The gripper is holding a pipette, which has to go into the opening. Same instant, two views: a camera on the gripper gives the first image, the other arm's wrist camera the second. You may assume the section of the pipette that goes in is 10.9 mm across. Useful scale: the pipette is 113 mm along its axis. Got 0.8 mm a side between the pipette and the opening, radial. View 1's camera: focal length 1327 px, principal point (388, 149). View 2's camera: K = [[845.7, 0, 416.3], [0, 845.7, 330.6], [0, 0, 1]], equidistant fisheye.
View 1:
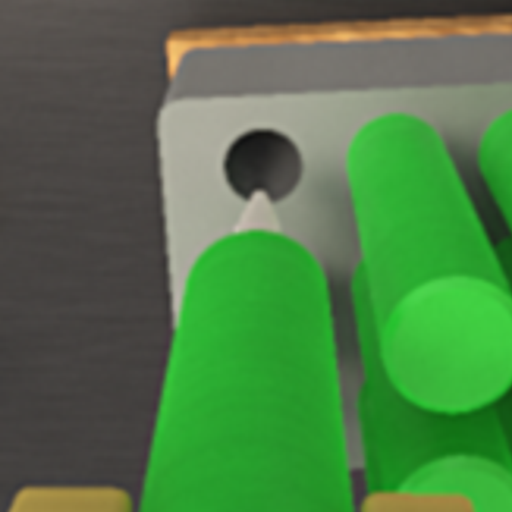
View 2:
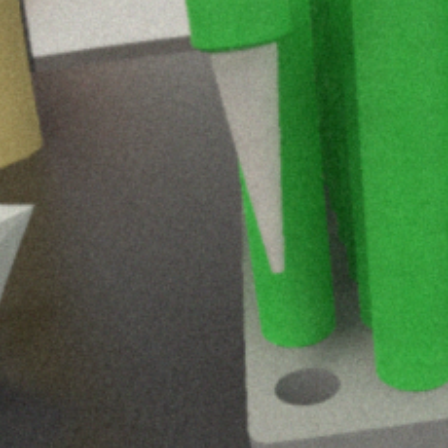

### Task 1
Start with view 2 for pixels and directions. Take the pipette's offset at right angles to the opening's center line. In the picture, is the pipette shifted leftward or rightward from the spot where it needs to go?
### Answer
It's shifted leftward.
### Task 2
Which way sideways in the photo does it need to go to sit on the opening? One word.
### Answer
right
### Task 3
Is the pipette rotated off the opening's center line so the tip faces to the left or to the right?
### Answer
Right
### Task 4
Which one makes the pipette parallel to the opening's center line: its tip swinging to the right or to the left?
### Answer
Left
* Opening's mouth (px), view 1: (263, 166)
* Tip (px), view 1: (260, 199)
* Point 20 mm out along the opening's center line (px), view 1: (262, 205)
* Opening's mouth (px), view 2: (307, 386)
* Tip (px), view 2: (278, 269)
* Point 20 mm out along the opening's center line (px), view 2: (295, 292)
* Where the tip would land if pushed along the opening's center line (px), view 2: (293, 388)
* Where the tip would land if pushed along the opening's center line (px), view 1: (261, 150)
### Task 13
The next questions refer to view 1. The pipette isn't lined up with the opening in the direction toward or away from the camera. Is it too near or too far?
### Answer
Too near
